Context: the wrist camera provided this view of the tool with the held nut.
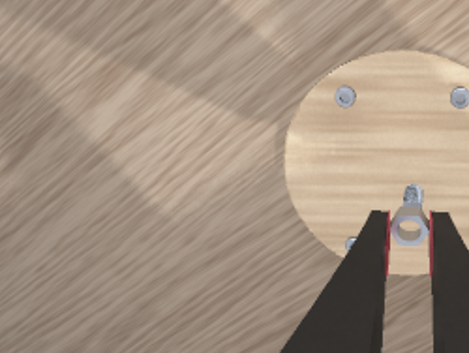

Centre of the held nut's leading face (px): (410,221)
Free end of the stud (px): (412,209)
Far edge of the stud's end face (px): (411,217)
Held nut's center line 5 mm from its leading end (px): (409,230)
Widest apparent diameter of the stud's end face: 19 px
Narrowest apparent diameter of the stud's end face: 17 px
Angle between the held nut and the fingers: 5 degrees
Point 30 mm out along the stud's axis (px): (406,263)
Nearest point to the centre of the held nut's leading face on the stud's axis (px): (410,228)
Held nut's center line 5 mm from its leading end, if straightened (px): (409,230)
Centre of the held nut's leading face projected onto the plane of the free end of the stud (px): (412,201)
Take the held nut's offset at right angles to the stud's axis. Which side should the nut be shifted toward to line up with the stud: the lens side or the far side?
the far side
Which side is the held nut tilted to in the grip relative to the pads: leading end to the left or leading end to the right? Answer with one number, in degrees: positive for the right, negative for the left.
3
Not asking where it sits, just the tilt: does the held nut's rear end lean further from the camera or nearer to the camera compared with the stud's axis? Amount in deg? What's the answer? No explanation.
3 degrees further
